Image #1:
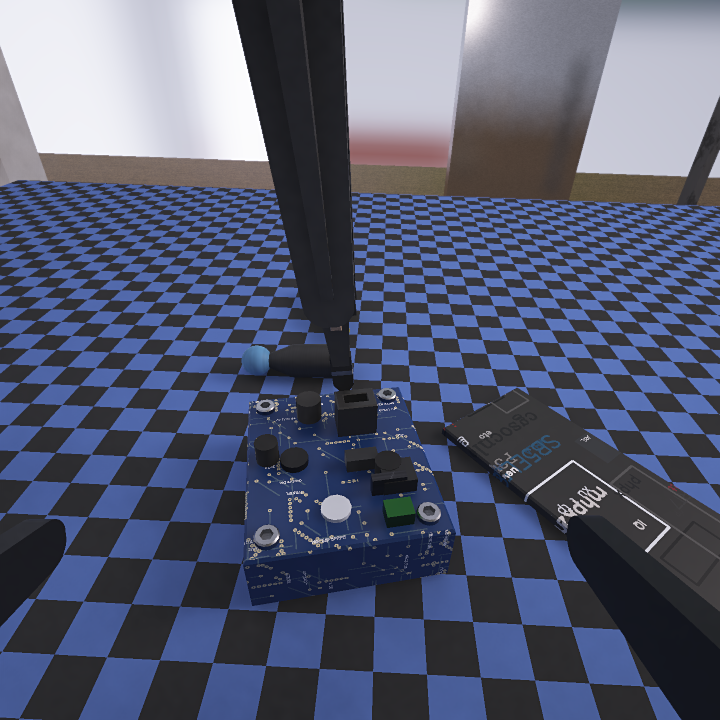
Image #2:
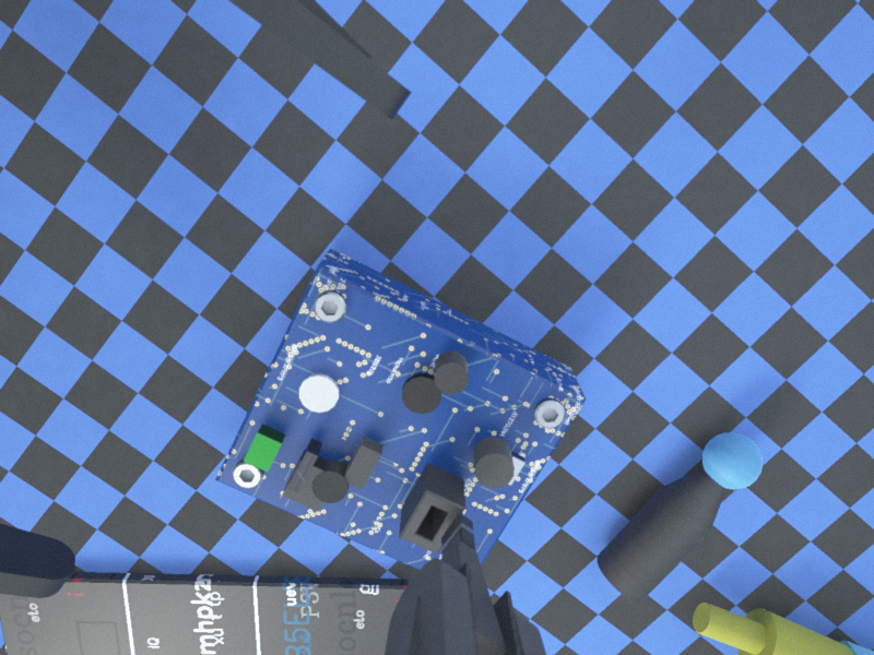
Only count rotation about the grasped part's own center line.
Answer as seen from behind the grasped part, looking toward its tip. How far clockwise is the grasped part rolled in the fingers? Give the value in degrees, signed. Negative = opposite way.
-1.4
